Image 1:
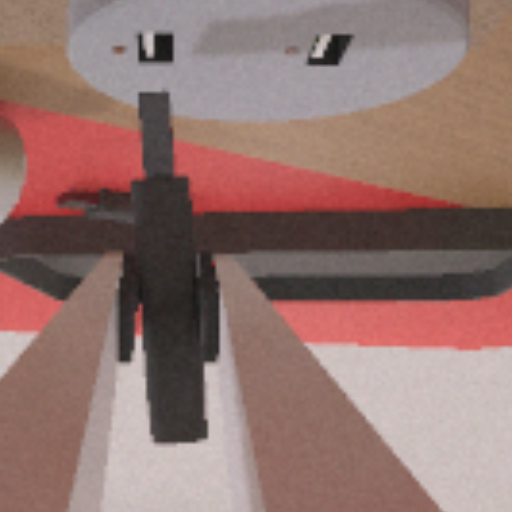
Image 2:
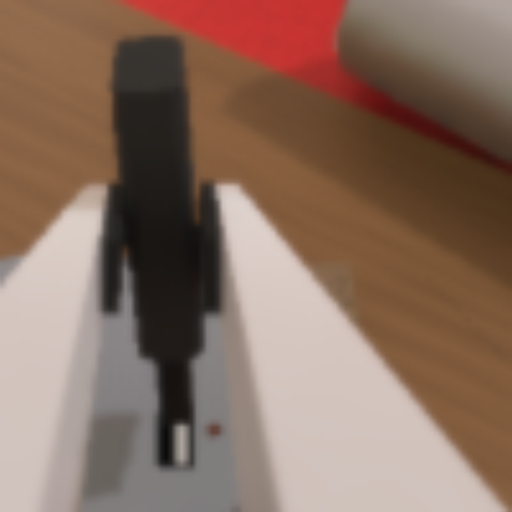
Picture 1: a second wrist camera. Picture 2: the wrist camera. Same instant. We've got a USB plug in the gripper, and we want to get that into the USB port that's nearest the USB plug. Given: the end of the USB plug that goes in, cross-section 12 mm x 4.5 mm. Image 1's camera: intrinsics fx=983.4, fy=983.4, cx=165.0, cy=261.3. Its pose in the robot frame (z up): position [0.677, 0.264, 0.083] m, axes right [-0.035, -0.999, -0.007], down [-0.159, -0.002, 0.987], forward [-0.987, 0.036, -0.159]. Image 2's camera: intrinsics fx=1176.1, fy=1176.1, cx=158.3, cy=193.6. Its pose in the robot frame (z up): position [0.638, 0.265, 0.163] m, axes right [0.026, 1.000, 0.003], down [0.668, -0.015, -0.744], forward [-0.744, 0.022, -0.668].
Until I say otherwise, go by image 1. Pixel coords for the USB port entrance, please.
[155, 48]
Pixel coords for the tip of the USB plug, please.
[153, 97]
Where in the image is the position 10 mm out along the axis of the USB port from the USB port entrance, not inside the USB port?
[155, 114]
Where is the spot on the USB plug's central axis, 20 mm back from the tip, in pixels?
[164, 234]
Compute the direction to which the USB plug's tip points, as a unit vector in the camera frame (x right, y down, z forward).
[-0.08, -1.00, -0.03]
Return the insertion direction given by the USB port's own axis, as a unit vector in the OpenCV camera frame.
[0.01, -0.99, 0.16]
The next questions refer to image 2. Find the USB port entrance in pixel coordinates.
[175, 430]
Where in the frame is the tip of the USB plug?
[178, 396]
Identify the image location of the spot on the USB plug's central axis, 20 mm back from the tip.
[167, 274]
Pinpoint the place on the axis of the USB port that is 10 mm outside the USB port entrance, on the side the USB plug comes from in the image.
[176, 384]
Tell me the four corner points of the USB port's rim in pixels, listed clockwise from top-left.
[157, 393], [194, 394], [194, 468], [156, 468]
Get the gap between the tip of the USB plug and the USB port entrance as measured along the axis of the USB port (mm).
7.5
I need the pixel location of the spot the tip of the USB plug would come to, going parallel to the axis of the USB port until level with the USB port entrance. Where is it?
[177, 430]
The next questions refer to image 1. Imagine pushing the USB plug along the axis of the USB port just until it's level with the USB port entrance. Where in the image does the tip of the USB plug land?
[154, 48]
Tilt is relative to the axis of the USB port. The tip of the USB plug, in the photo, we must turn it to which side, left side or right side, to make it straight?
right
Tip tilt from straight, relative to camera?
11° toward the camera.
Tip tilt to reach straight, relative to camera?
11° away from the camera.
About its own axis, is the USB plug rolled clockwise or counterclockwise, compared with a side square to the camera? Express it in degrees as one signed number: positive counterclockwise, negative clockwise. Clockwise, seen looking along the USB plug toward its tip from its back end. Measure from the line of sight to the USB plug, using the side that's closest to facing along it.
0
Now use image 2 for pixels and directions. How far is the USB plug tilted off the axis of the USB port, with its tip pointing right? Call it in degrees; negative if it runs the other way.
5
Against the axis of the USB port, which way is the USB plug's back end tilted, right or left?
Left
